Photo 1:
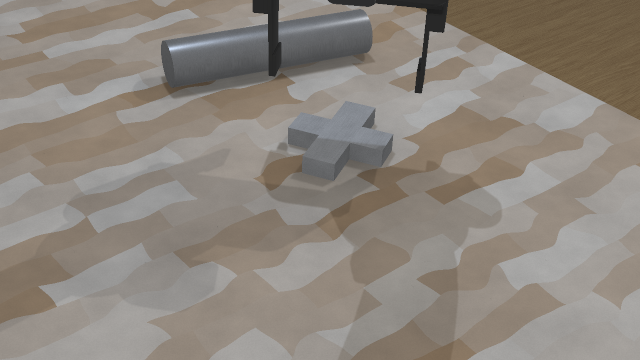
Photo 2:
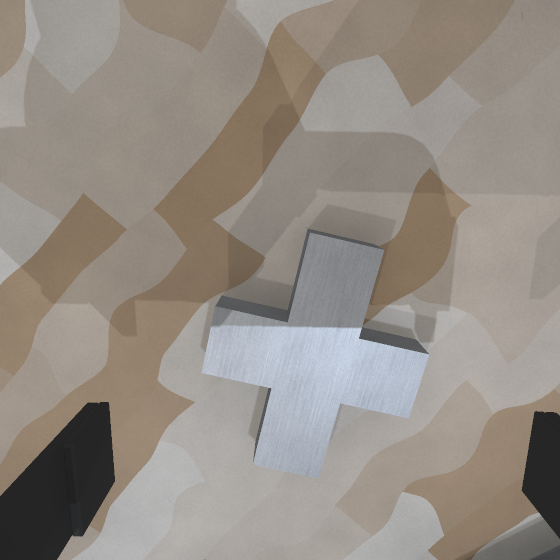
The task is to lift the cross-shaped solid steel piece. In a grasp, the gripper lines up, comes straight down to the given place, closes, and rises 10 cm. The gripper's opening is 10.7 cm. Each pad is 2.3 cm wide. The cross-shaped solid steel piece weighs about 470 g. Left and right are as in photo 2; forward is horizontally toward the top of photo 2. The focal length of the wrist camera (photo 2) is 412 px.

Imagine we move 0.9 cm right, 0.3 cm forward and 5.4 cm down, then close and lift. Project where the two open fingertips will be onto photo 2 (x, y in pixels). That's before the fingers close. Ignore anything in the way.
(193, 351) and (471, 357)

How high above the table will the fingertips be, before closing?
0.8 cm

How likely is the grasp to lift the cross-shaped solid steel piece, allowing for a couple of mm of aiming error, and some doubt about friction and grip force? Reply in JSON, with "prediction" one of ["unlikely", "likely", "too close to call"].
{"prediction": "likely"}

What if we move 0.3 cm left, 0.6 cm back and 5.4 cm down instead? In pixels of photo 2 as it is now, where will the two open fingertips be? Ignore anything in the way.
(162, 373) and (436, 379)
